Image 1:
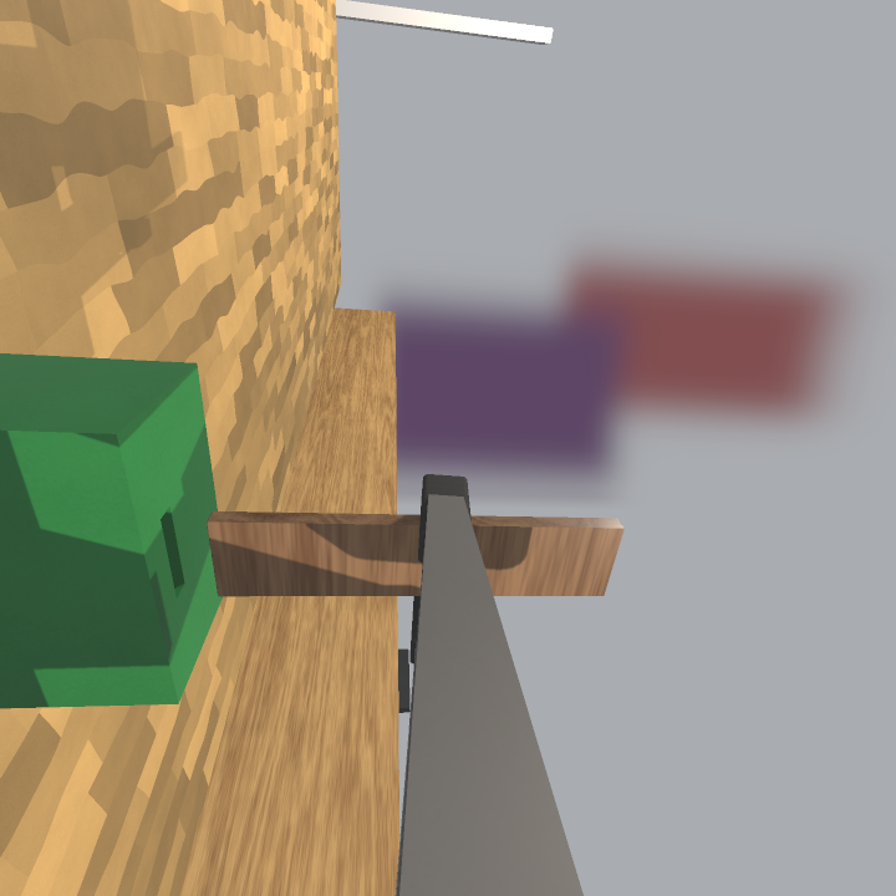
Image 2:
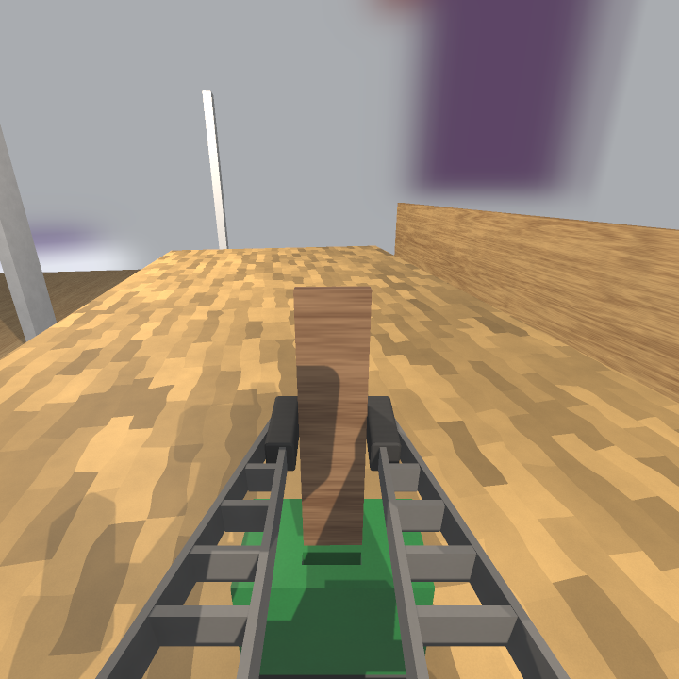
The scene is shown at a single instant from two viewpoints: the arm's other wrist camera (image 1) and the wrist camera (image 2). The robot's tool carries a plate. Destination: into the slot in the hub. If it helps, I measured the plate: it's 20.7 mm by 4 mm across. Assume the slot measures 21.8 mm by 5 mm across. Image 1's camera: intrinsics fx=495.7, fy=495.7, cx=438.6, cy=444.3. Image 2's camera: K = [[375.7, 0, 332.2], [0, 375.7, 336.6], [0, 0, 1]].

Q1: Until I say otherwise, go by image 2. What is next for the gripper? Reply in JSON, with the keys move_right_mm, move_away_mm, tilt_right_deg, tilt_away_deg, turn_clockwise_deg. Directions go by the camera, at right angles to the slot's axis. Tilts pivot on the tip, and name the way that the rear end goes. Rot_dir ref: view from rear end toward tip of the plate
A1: {"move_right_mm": -0.4, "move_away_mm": -0.1, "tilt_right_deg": 0, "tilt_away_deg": 0, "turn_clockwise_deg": 0}
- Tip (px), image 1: (214, 554)
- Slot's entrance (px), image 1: (173, 553)
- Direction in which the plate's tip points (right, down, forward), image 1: [-0.99, -0.03, -0.11]
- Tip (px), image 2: (332, 540)
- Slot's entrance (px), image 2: (331, 558)
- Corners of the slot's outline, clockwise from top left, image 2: (302, 552), (361, 552), (362, 564), (301, 564)
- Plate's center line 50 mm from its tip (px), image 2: (332, 422)
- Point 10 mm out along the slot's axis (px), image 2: (331, 538)
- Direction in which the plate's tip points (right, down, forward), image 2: [0.00, 0.93, 0.37]
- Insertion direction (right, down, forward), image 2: [0.00, 0.93, 0.37]
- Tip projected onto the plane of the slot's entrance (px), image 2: (332, 558)
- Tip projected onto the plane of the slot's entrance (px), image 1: (173, 554)
